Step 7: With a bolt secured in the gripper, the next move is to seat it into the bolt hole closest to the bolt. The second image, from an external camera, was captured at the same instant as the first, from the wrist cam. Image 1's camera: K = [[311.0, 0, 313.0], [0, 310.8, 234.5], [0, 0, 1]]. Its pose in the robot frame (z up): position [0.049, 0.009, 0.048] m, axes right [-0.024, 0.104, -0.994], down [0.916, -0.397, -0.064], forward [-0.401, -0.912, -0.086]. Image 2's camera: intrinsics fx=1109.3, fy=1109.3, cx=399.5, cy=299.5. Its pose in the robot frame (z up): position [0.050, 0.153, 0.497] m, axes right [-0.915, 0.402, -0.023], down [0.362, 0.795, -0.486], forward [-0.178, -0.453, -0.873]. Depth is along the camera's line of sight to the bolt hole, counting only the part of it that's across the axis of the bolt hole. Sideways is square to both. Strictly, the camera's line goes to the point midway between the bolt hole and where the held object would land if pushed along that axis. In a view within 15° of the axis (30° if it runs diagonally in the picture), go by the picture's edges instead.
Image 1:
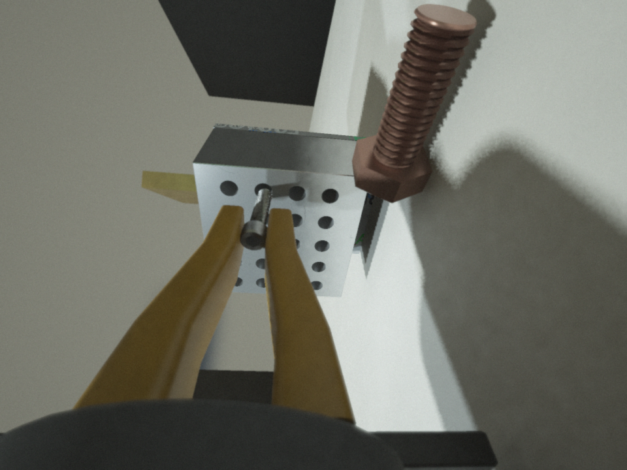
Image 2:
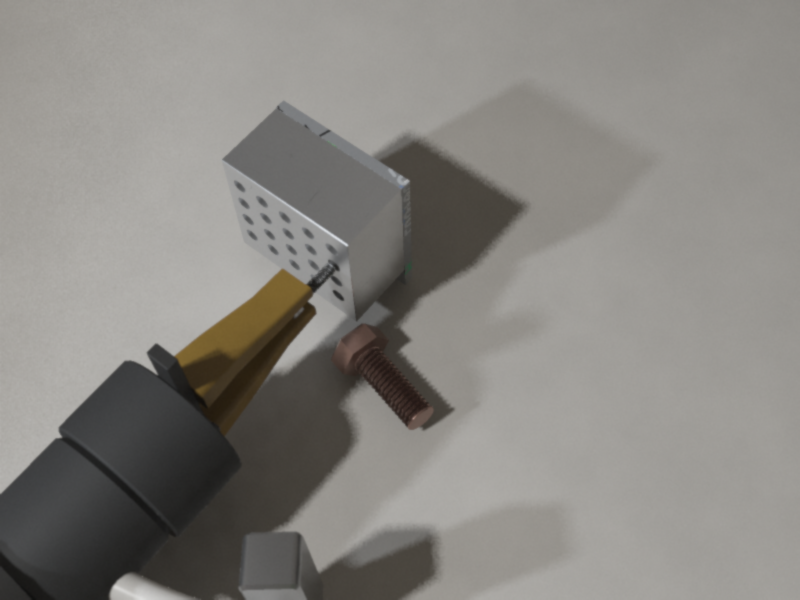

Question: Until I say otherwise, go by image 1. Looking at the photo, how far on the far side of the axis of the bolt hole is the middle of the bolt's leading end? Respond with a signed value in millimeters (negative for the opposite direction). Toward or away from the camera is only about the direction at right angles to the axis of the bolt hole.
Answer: 1
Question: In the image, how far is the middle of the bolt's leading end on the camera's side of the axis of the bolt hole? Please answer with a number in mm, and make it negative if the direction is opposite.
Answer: -1
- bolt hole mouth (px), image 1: (263, 191)
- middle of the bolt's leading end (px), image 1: (265, 194)
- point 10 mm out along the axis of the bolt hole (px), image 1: (260, 204)
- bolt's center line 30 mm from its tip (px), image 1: (253, 240)
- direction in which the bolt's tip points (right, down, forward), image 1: [0.02, -0.62, 0.78]
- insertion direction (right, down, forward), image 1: [-0.03, -0.63, 0.78]
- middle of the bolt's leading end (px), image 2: (331, 267)
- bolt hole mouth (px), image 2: (334, 265)
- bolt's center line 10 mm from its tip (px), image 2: (316, 281)
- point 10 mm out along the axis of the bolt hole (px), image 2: (319, 280)
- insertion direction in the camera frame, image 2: [0.62, -0.69, 0.37]
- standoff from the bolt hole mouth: 1 mm
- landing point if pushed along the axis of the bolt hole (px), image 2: (332, 265)
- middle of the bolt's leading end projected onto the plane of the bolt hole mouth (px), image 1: (265, 192)
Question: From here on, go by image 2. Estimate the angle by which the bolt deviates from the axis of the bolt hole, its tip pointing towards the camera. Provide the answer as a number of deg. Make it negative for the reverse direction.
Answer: -2
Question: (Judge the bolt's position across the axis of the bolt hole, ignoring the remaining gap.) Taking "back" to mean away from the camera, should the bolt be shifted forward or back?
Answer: forward
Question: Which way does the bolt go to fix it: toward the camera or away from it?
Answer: Toward the camera, 1 mm.
